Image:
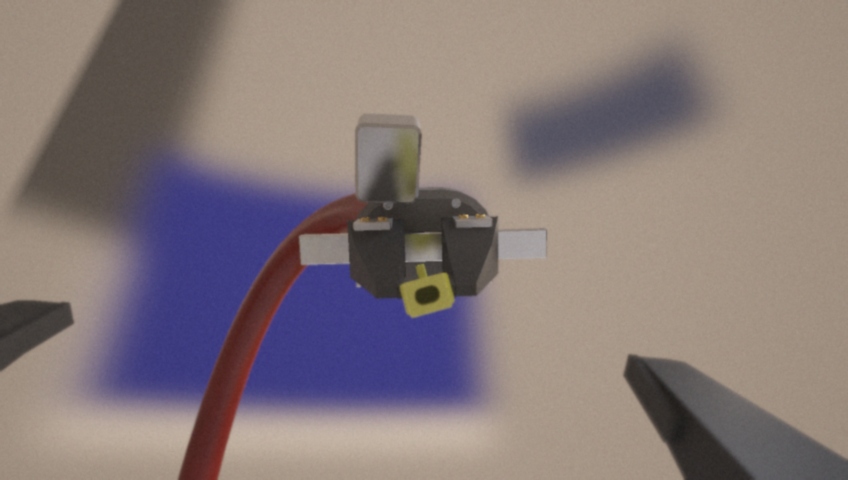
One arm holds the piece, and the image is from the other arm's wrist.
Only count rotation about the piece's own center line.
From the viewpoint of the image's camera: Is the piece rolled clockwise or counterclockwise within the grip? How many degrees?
Counterclockwise, 14 deg
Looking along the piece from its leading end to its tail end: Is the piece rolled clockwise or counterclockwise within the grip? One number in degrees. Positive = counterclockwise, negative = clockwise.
14
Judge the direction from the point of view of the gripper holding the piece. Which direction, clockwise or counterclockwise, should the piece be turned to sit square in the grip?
Counterclockwise
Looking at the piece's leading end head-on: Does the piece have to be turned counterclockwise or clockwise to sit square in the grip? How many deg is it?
Clockwise, 14 deg
